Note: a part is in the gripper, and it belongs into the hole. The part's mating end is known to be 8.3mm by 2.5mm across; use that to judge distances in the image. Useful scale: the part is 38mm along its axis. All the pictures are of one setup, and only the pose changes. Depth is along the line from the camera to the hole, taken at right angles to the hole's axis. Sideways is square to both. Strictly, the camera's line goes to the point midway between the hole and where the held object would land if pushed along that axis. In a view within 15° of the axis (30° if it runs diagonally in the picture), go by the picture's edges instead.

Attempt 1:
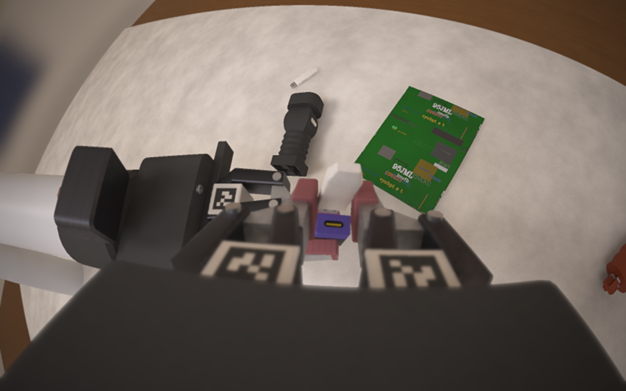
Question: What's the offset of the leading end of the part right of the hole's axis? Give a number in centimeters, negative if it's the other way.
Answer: -0.45
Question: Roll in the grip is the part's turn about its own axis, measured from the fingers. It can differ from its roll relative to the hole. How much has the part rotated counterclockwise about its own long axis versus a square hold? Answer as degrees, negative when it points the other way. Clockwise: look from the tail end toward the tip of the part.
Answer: 0
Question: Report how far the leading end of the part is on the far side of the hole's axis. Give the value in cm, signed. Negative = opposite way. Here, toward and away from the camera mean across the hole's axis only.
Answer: 0.09
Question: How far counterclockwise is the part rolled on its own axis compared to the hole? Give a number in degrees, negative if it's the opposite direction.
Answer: 0
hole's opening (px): (333, 224)
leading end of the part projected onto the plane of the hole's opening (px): (325, 217)
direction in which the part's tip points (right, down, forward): [-0.10, 0.37, 0.92]

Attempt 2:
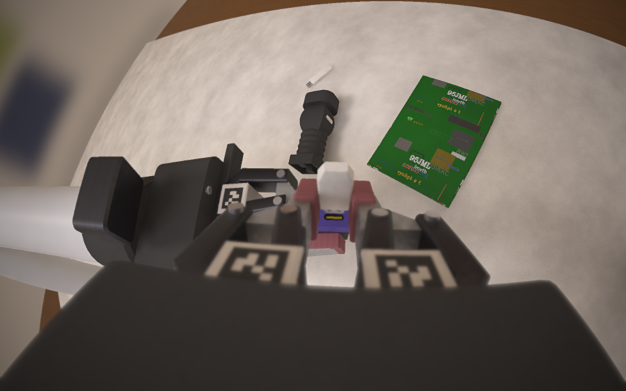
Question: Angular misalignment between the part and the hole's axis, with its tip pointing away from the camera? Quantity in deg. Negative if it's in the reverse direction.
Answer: 0
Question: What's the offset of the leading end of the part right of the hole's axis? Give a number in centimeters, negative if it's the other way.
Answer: 0.00
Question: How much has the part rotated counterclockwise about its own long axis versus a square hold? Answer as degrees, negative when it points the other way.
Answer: 0
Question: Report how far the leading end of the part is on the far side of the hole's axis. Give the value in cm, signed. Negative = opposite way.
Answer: 0.00
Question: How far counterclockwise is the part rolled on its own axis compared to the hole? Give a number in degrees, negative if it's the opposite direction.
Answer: 0
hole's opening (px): (334, 217)
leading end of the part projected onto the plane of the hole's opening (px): (334, 217)
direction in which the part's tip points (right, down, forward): [0.06, 0.38, 0.92]

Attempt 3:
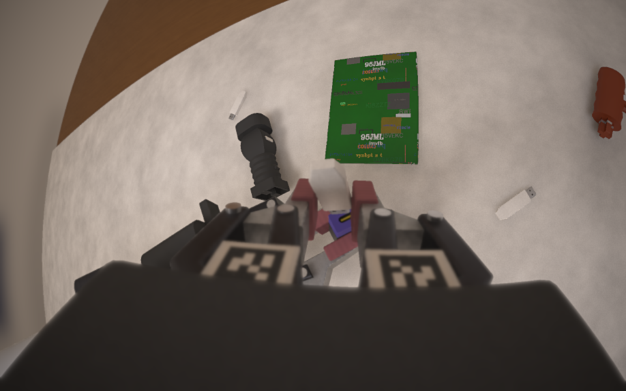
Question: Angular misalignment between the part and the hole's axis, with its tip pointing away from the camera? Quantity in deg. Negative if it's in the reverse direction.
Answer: 0
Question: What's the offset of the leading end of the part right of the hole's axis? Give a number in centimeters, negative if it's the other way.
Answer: -0.35
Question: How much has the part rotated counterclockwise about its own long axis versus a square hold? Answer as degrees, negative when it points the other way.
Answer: 3
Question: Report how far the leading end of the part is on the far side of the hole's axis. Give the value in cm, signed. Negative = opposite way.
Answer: -0.09
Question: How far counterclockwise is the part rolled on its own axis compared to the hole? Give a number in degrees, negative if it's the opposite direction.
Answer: -26
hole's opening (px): (347, 216)
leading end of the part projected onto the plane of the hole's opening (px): (339, 217)
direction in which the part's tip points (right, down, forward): [0.21, 0.41, 0.89]
